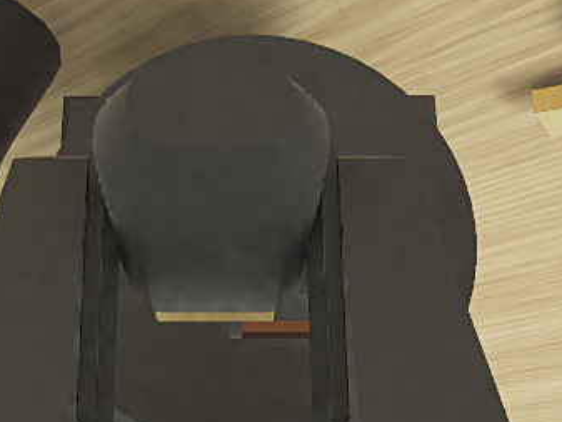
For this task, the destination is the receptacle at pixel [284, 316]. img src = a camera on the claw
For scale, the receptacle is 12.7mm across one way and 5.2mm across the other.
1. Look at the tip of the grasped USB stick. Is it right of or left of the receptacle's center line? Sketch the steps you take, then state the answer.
Tip at (214, 300), receptacle at (284, 316)
Gap along the axis ≈ 12.6 mm
Pushed straight in, it lands at (215, 329)
Its miss has a component of 69.8 px left
Scale that way ≈ 8.84 px/mm
Offset = 69.8 / 8.84 = 7.9 mm
Final answer: Left
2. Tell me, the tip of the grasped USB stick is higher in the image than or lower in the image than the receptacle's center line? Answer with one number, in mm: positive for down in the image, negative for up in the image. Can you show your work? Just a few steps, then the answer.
Tip at (214, 300), receptacle at (284, 316)
Gap along the axis ≈ 12.6 mm
Pushed straight in, it lands at (215, 329)
Its miss has a component of 13.0 px down in the image
Scale that way ≈ 8.79 px/mm
Offset = 13.0 / 8.79 = 1.5 mm
Final answer: 1.5
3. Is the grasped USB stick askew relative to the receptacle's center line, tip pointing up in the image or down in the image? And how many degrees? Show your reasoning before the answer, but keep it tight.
Tip at (214, 300)
50 mm back along its center line: (210, 104)
If it were straight, that would be at (214, 101)
The difference has a component of 2.8 px down in the image
At about 13.96 px/mm, that's 2.8 / 13.96 = 0.2 mm
Its rear end leans asin(0.2 / 50) = 0° that way
Final answer: 0°
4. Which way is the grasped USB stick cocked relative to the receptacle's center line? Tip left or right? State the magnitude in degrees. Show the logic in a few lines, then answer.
Tip at (214, 300)
50 mm back along its center line: (210, 104)
If it were straight, that would be at (214, 101)
The difference has a component of 3.8 px left
At about 15.3 px/mm, that's 3.8 / 15.3 = 0.2 mm
Its rear end leans asin(0.2 / 50) = 0° that way
Final answer: 0°
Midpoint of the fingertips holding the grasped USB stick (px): (212, 183)
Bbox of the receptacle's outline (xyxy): [228, 293, 341, 339]
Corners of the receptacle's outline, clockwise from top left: (228, 293), (339, 293), (341, 338), (228, 339)
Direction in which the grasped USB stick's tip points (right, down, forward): [0.01, 0.43, 0.90]
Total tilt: 0°
